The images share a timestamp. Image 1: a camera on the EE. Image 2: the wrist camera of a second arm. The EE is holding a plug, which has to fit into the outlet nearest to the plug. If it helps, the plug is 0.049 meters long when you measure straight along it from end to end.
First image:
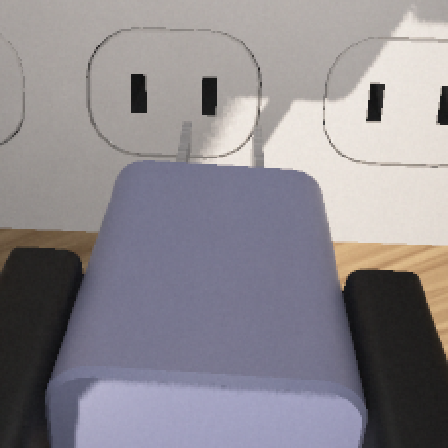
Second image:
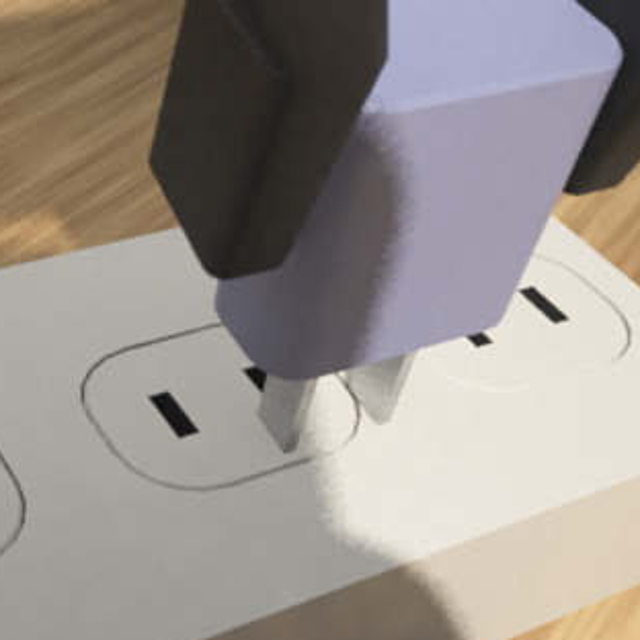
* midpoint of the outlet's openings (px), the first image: [173, 95]
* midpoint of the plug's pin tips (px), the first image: [221, 137]
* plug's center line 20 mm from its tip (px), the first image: [216, 218]
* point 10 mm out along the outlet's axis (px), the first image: [166, 123]
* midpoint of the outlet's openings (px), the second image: [221, 400]
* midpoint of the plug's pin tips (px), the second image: [322, 420]
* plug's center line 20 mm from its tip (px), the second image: [367, 288]
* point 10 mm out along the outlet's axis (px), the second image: [233, 332]
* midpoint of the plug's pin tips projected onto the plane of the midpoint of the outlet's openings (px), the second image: [321, 423]
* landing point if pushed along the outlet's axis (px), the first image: [221, 136]
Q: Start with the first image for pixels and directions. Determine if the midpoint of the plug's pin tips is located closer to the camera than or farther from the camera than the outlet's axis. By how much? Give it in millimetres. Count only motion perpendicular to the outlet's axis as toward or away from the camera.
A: 7 mm farther
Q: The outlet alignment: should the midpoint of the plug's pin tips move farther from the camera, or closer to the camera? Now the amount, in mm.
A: 7 mm closer
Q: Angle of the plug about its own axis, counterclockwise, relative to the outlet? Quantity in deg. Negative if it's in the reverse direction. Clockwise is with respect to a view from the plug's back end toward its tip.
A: -1
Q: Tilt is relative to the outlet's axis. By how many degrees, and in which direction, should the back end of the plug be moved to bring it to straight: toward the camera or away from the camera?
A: 4°, toward the camera
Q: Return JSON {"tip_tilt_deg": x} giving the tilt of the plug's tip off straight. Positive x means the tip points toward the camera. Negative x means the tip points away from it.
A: {"tip_tilt_deg": 4}
